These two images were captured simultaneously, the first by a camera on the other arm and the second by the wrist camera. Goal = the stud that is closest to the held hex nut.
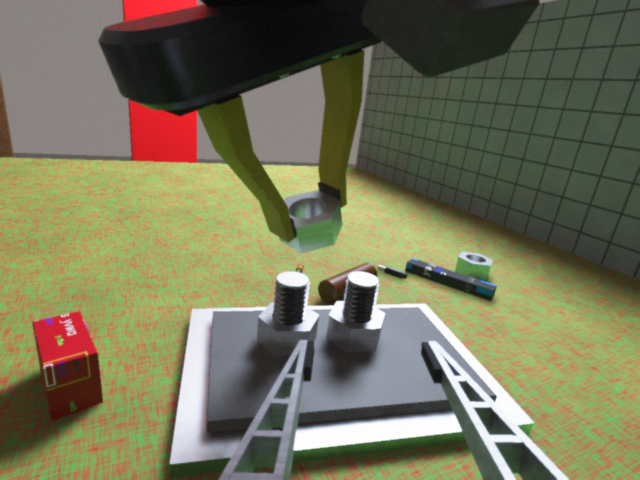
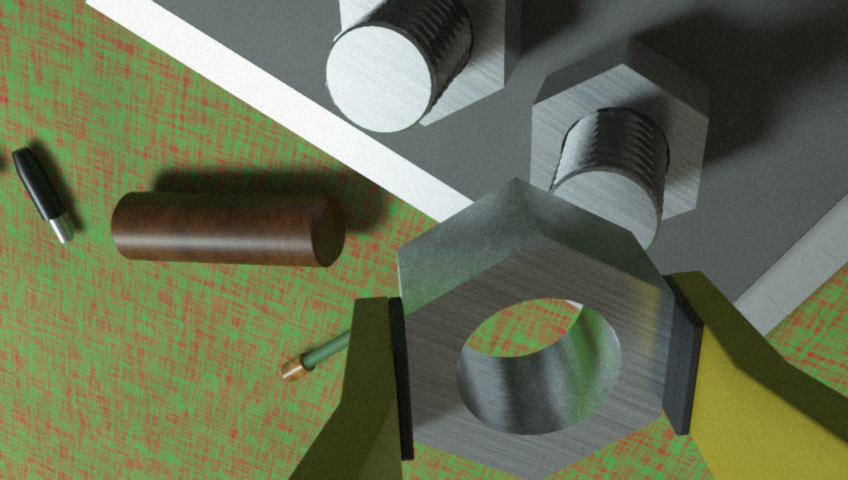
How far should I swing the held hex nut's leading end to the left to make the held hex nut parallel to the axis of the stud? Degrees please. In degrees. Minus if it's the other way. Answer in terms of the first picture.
13
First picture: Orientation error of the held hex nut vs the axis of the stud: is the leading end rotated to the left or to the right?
right
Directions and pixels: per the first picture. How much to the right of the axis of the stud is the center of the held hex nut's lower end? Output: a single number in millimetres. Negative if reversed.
9.5
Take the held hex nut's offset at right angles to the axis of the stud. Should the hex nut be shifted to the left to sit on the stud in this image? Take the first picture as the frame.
Yes
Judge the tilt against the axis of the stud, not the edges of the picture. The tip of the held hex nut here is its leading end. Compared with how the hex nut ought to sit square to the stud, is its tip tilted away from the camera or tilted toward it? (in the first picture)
Away from the camera
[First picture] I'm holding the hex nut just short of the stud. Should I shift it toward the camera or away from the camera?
I should shift it toward the camera.
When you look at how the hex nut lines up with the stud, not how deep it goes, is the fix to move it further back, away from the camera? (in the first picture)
No
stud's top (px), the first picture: (292, 278)
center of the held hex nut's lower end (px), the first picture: (311, 232)
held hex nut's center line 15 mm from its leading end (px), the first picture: (308, 214)
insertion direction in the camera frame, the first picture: [-0.11, 0.93, 0.35]
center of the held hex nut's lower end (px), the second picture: (514, 297)
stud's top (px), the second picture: (600, 220)
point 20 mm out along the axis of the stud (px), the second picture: (588, 274)
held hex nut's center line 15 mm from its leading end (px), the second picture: (531, 348)
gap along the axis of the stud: 32.9 mm
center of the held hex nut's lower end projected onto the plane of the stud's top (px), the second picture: (545, 205)
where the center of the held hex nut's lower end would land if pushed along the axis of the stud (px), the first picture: (306, 276)
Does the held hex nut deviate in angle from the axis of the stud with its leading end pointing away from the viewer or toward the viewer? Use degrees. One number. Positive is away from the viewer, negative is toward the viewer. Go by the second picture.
8
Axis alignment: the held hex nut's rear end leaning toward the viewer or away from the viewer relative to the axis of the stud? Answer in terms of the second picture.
toward
